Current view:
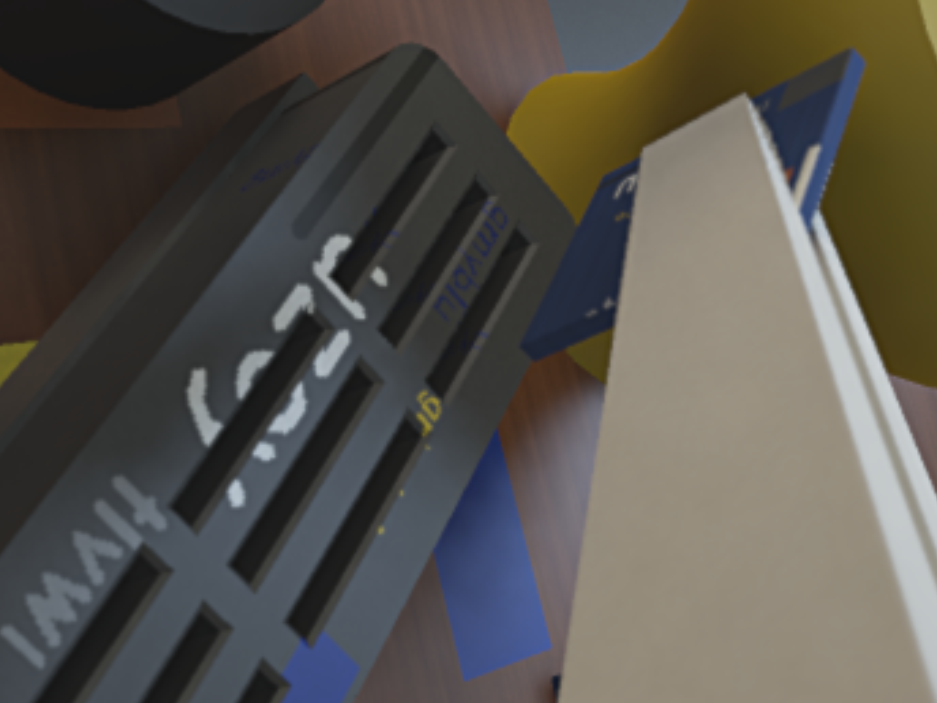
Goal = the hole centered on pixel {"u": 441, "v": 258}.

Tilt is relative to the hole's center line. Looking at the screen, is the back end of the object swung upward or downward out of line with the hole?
upward

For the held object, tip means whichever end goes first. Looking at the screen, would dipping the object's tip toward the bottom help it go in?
No

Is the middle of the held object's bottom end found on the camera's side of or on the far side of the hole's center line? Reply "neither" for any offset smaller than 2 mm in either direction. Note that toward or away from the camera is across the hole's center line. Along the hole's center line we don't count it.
Camera's side

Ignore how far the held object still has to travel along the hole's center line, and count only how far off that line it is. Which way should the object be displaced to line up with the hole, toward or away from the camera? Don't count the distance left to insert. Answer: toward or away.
away

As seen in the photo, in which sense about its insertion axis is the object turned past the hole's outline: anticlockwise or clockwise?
anticlockwise

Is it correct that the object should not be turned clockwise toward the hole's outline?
No
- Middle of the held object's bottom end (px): (569, 264)
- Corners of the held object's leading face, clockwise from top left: (601, 176), (615, 191), (532, 363), (516, 347)
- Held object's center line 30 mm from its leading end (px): (813, 146)
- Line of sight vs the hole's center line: 47°
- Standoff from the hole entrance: 20 mm
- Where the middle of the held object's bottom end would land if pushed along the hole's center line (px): (428, 320)
